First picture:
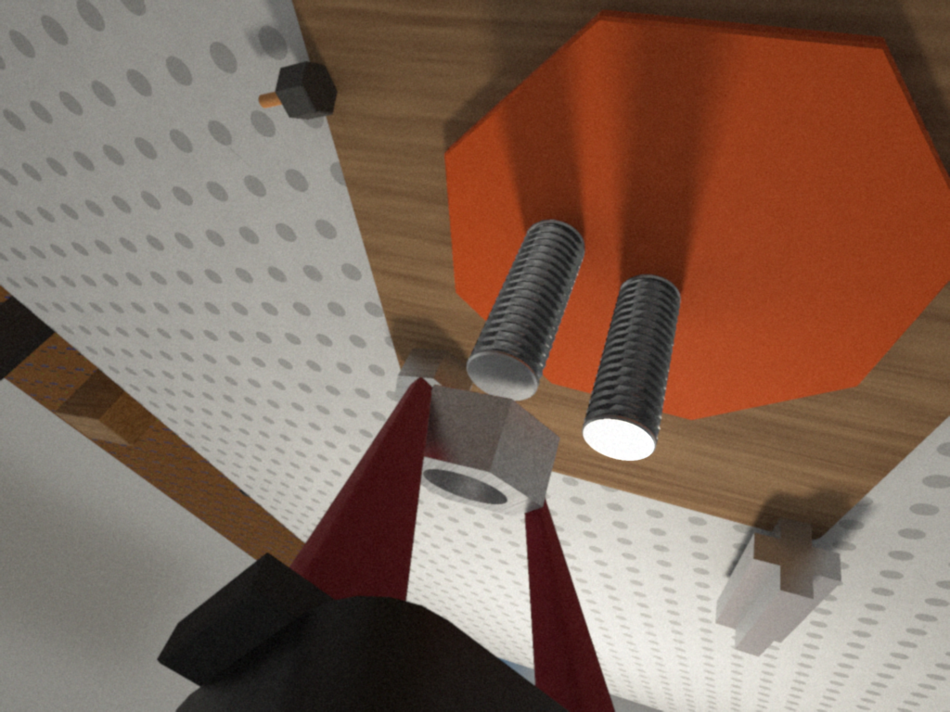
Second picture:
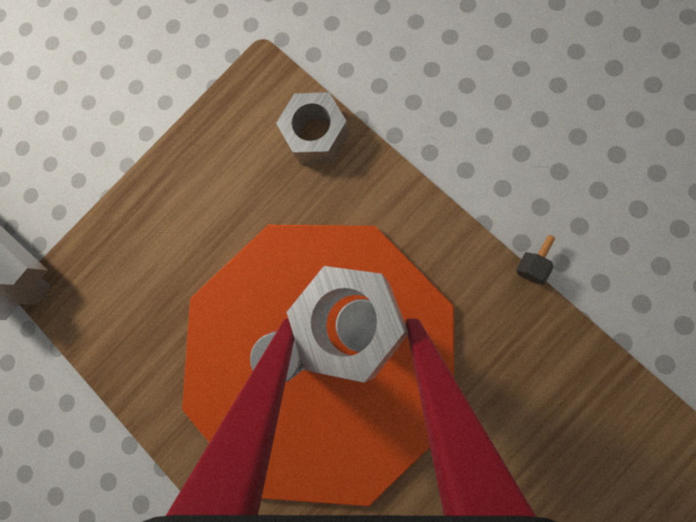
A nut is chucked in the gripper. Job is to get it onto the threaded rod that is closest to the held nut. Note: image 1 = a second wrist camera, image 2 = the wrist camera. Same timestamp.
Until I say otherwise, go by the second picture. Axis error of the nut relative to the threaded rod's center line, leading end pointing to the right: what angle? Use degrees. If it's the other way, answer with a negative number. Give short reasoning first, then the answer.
Leading end at (355, 324)
20 mm back along its center line: (343, 321)
If it were straight, that would be at (350, 327)
The difference has a component of 7.4 px to the left
At about 2.76 px/mm, that's 7.4 / 2.76 = 2.7 mm
Its back end leans asin(2.7 / 20) = 8° that way, so its leading end points to the right
=> 8
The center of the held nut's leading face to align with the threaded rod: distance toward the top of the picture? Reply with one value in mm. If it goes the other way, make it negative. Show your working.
Leading end at (355, 324), threaded rod at (361, 325)
Gap along the axis ≈ 15.0 mm
Pushed straight on, it lands at (357, 323)
Its miss has a component of 2.3 px toward the top of the picture
Scale that way ≈ 2.27 px/mm
Offset = 2.3 / 2.27 = 1.0 mm
=> -1.0
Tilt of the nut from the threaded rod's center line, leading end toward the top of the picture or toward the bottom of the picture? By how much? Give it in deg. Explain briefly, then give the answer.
Leading end at (355, 324)
20 mm back along its center line: (343, 321)
If it were straight, that would be at (350, 327)
The difference has a component of 5.6 px toward the top of the picture
At about 2.81 px/mm, that's 5.6 / 2.81 = 2.0 mm
Its back end leans asin(2.0 / 20) = 6° that way, so its leading end points toward the bottom of the picture
=> 6° down
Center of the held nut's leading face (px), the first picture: (486, 421)
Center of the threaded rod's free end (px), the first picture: (500, 378)
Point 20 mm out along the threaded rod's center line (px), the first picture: (479, 431)
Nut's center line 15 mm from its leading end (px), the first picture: (470, 469)
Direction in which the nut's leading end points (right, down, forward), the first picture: [0.30, -0.84, 0.46]
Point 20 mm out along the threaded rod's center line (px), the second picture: (358, 328)
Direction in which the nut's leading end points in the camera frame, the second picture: [0.22, 0.21, 0.95]
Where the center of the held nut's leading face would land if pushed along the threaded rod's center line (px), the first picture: (502, 382)
